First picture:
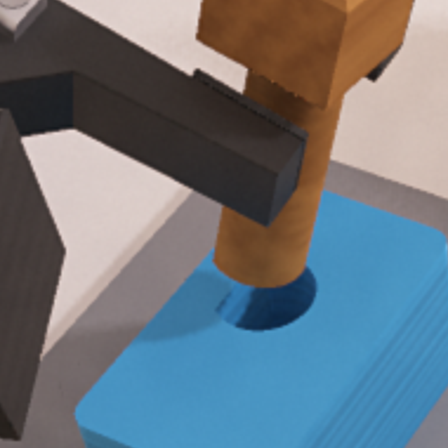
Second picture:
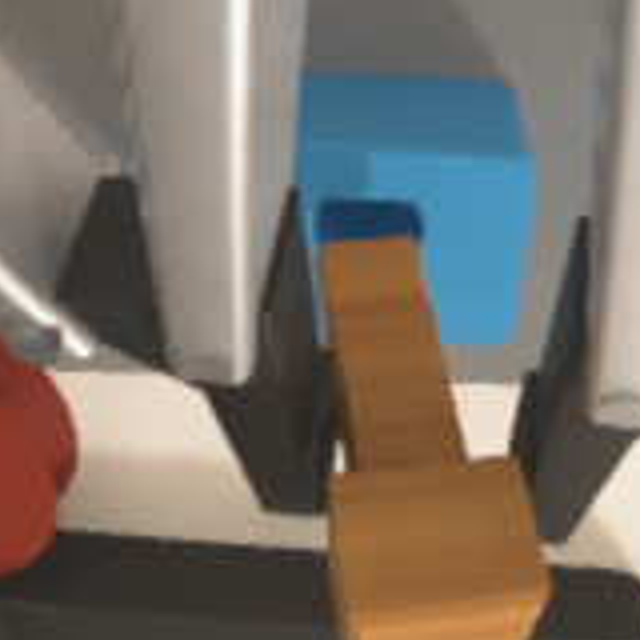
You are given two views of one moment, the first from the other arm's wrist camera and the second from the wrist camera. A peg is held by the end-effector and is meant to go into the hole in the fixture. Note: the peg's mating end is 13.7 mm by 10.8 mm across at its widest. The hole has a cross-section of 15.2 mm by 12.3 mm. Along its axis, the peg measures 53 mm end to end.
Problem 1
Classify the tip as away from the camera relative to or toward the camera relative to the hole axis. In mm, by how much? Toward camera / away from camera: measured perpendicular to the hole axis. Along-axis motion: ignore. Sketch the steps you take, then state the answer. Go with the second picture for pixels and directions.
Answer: The second picture: tip at (366, 261), hole at (367, 229)
The first picture: tip at (257, 253), hole at (264, 292)
Let g be the gap along the axis, d the offset away from the second picture's camera, and s the offset to the right in the second picture
s ≈ 0.1 mm
In the second picture it looks 4.1 mm out along the axis: 0.52 g + 0.86 d = 4.1
In the first picture it looks 5.5 mm out along the axis: 0.7 g - 0.49 d + 0.52 s = 5.5
Solving: g = 7.8 mm, d = 0.0 mm
Answer: 0.0 mm
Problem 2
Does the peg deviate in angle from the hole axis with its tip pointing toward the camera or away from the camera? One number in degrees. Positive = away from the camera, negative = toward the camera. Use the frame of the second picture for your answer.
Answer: -13
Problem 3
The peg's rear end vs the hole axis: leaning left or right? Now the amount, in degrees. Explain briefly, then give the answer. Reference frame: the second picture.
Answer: Tip at (366, 261)
50 mm back along its center line: (438, 621)
If it were straight, that would be at (347, 565)
The difference has a component of 99.2 px right
At about 10.41 px/mm, that's 99.2 / 10.41 = 9.5 mm
Its rear end leans asin(9.5 / 50) = 11° that way, so its tip points left
Answer: 11 deg right
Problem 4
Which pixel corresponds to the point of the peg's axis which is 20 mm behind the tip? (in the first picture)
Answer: (279, 145)
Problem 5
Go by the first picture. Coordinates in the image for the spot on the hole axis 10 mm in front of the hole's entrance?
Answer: (254, 243)
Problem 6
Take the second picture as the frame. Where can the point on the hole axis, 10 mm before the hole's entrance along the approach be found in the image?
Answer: (364, 269)
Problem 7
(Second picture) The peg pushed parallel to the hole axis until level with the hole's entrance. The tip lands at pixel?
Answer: (368, 230)
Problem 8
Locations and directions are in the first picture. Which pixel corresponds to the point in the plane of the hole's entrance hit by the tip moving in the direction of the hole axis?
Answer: (265, 291)
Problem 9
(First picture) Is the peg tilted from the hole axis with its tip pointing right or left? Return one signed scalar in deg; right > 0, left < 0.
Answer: -17
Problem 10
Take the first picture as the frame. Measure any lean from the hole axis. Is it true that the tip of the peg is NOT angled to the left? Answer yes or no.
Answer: no
